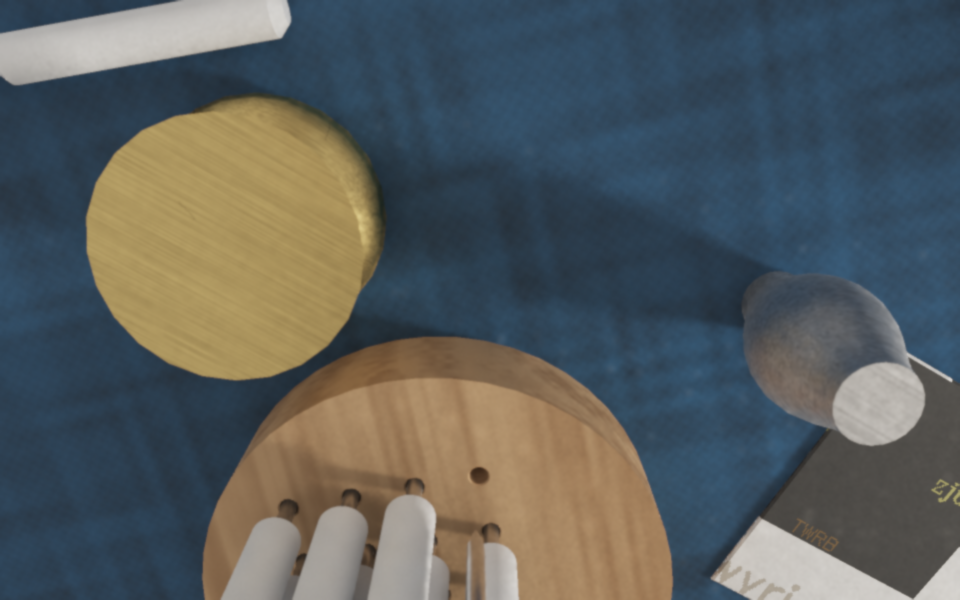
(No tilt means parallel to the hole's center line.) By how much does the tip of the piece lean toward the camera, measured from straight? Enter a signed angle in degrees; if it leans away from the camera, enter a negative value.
2°

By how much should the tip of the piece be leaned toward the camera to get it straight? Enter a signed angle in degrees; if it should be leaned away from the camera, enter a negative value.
-2°

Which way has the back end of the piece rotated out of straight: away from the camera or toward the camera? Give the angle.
Away from the camera, 2°
